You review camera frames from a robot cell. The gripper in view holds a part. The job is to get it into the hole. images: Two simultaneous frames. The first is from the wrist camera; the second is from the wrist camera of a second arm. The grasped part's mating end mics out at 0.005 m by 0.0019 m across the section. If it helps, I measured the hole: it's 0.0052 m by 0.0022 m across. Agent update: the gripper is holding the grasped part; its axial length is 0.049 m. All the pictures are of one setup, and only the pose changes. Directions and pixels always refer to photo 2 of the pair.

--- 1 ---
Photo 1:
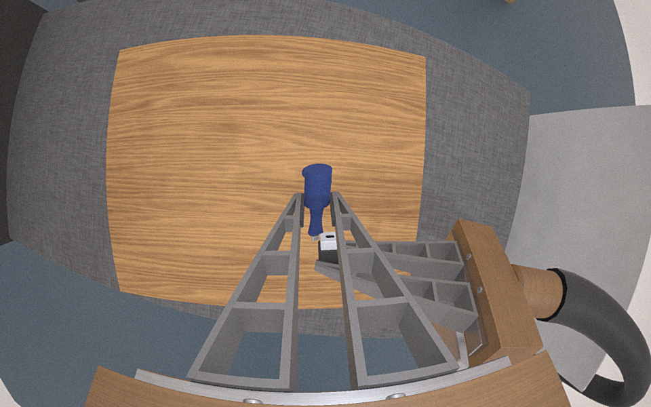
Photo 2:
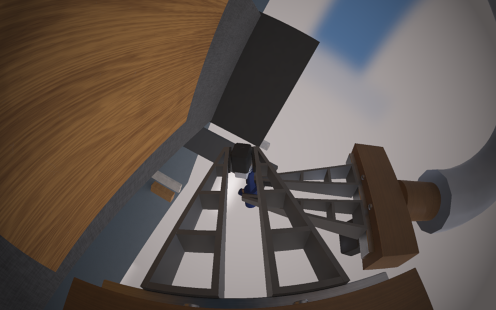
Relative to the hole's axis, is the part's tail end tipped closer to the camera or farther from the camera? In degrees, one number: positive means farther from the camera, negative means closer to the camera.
-4

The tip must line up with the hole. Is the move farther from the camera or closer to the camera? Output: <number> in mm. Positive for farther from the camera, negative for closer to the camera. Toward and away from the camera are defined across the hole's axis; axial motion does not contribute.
-8.3

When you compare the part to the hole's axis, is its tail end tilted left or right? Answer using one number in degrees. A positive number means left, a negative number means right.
0
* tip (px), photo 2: (249, 165)
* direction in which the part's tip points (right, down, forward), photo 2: [-0.04, -0.78, -0.62]

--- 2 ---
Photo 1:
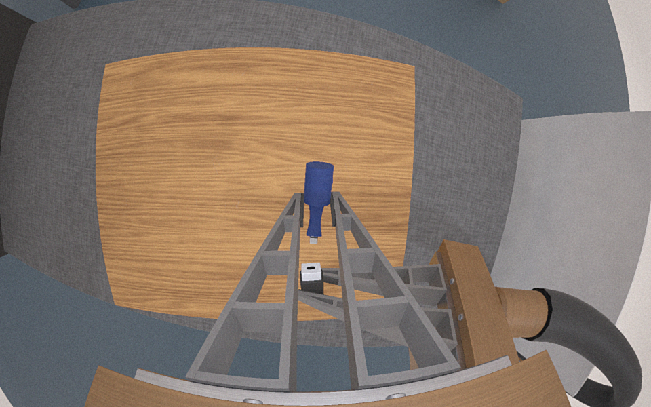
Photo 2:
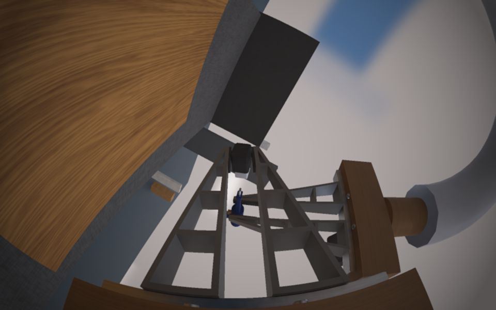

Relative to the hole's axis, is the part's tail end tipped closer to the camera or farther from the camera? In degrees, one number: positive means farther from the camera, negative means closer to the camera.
-4

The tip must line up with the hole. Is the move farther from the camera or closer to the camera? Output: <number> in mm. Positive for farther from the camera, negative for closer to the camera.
+1.5

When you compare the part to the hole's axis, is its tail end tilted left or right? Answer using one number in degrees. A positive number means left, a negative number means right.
+9
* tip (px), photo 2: (240, 189)
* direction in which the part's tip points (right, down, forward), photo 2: [0.11, -0.79, -0.61]

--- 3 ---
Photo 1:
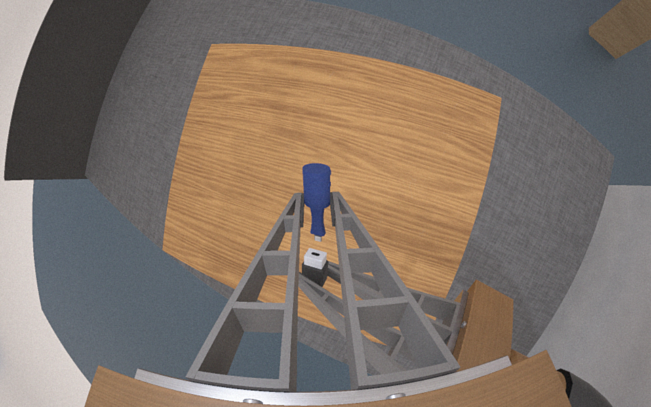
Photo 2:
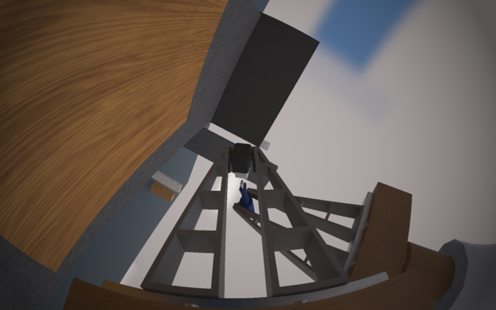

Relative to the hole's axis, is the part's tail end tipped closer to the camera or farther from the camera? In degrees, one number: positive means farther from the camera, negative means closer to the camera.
0

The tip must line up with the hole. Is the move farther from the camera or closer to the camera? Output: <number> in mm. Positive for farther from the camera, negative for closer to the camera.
+0.5

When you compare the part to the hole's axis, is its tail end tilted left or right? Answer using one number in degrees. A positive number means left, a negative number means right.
-5
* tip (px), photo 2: (241, 182)
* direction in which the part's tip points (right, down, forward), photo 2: [-0.12, -0.73, -0.67]

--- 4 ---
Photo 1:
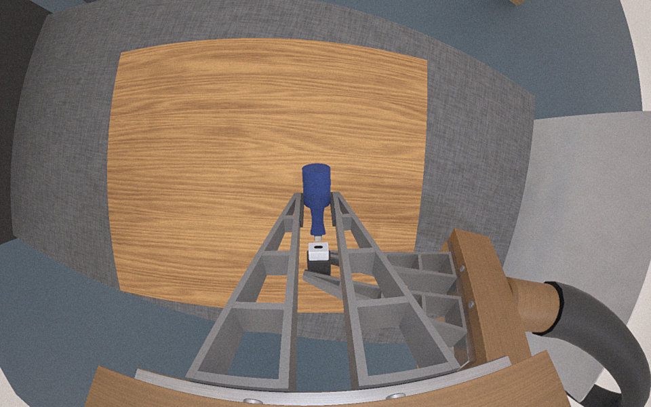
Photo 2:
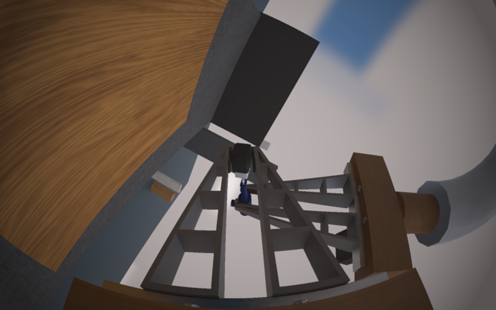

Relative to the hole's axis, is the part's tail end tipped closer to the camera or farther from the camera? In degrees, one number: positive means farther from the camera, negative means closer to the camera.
0

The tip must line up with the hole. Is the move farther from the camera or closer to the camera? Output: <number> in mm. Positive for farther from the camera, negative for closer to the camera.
0.0

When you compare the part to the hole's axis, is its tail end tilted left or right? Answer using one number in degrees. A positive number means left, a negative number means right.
0
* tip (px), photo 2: (243, 177)
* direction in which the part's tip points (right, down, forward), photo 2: [-0.03, -0.74, -0.67]

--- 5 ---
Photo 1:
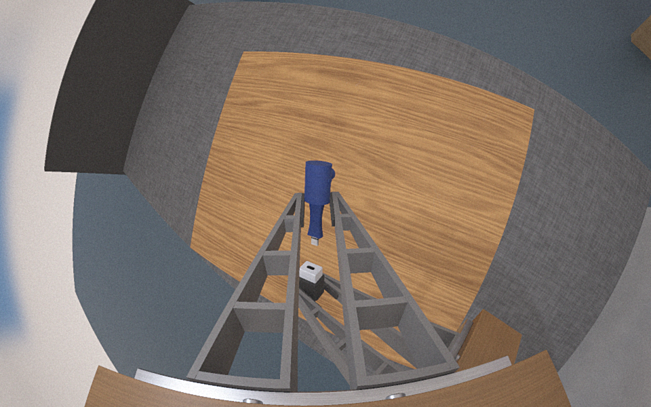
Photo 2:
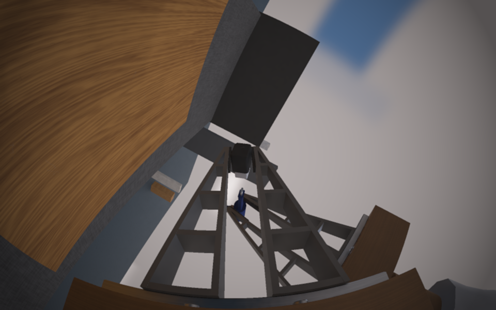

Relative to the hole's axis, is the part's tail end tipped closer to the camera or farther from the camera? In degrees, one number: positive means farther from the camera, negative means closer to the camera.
+4

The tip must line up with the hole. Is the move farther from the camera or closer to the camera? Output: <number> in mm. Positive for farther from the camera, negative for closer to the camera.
+1.9

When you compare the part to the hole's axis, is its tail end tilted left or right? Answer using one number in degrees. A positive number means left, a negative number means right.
+7
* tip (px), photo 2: (241, 189)
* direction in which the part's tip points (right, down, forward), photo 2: [0.09, -0.70, -0.71]
